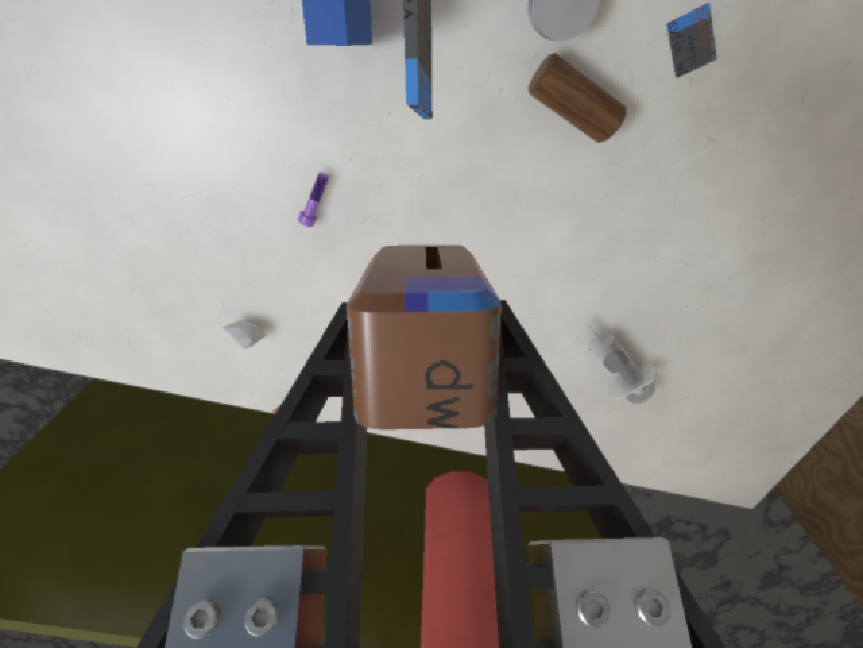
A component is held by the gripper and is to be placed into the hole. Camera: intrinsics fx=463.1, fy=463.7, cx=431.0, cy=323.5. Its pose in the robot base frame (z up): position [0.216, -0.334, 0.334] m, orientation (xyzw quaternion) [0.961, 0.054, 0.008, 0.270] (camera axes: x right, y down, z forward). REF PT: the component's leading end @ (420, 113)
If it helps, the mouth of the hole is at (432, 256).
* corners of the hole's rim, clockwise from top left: (425, 246), (437, 246), (442, 269), (426, 269)
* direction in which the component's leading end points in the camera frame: [0.01, 0.95, 0.32]
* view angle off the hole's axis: 80 deg
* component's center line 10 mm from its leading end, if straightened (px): (419, 54)
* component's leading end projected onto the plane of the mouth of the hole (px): (422, 250)
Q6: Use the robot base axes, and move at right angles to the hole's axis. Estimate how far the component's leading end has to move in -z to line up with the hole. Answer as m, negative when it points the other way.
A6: -0.0068
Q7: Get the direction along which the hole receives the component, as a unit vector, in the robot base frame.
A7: [0.12, -0.97, 0.22]
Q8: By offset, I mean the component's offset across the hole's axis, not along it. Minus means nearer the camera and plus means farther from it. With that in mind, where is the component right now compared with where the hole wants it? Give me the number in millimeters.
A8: +7.0 mm
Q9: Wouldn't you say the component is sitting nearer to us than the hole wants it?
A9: No
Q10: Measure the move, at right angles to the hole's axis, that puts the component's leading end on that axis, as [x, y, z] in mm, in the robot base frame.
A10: [2.0, 1.8, 6.8]
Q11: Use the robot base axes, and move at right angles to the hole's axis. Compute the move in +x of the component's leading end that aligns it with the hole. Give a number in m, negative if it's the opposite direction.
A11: 0.0020
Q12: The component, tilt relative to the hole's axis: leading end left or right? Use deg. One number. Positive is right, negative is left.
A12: 0
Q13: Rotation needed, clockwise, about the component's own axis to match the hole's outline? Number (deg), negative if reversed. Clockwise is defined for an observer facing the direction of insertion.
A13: -7
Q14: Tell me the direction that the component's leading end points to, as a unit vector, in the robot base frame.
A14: [0.12, -0.97, 0.22]
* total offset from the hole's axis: 0.0073 m
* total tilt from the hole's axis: 0 deg
